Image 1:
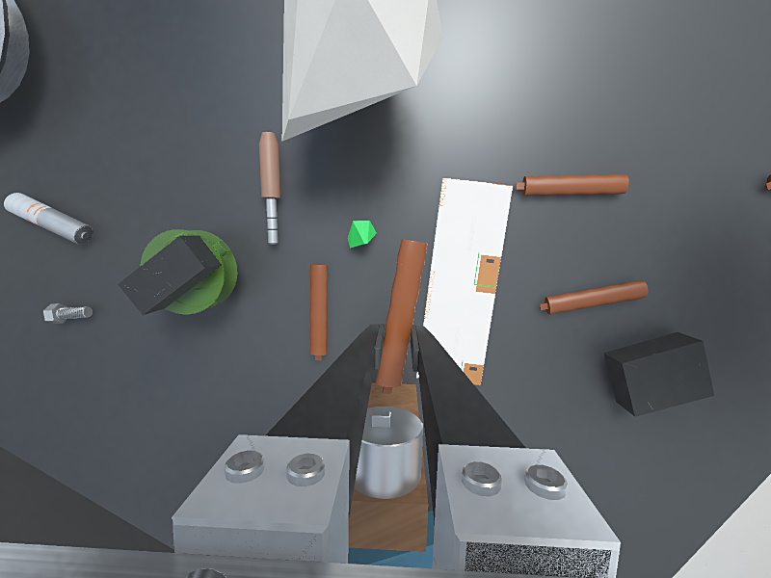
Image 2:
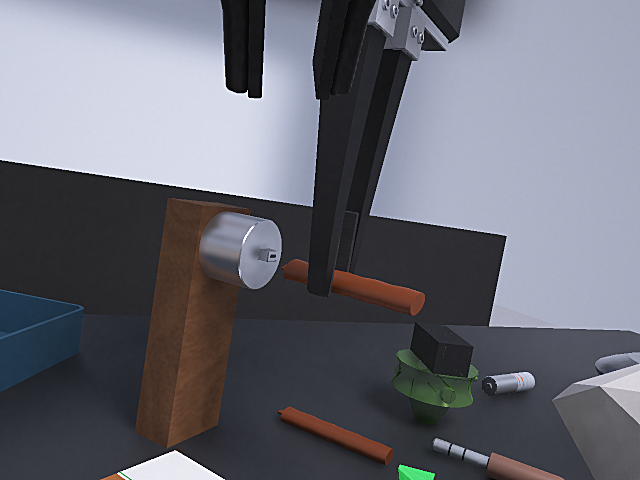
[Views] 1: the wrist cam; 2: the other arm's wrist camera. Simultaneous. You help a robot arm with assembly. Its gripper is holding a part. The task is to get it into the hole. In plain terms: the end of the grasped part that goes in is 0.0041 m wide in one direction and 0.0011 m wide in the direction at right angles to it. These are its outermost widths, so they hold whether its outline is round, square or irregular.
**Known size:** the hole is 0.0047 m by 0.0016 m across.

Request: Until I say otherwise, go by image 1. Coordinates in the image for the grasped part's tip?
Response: [386, 393]
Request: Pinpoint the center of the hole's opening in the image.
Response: [381, 413]
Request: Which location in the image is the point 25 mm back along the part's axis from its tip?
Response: [396, 339]
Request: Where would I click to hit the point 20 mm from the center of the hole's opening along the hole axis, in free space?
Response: [382, 369]
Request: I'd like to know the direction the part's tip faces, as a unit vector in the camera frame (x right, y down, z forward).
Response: [-0.17, 0.97, 0.16]
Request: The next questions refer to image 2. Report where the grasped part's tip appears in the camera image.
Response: [283, 266]
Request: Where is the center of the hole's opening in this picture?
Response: [273, 256]
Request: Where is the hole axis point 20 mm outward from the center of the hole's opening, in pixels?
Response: [310, 265]
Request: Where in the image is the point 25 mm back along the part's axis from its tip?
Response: [328, 279]
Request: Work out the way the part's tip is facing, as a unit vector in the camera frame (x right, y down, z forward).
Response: [-0.78, -0.18, 0.60]
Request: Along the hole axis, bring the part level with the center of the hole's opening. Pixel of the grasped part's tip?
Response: [269, 263]
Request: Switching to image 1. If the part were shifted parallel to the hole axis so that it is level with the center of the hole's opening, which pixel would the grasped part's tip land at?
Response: [386, 410]
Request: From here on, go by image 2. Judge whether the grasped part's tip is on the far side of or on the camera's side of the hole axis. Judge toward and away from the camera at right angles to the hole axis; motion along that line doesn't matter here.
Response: Camera's side
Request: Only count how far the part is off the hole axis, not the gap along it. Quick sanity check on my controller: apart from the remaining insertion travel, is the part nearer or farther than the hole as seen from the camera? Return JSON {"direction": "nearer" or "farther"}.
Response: {"direction": "nearer"}
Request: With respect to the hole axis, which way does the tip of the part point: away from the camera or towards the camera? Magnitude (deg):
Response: 8° away
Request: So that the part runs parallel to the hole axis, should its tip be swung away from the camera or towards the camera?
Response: Towards
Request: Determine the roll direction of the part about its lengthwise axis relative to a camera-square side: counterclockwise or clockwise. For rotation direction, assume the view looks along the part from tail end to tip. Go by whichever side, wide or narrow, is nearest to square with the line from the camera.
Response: Counterclockwise
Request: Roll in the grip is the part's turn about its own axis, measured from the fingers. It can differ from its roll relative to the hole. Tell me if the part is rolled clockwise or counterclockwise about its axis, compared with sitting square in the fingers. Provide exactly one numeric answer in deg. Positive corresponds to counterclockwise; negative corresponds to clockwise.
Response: 25
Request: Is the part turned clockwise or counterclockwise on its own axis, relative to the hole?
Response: Counterclockwise
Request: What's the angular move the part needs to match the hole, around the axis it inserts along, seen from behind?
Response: 25 degrees clockwise
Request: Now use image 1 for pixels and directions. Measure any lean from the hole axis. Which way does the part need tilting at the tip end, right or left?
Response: Right
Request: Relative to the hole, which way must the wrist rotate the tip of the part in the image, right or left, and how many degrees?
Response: Right, 8 degrees
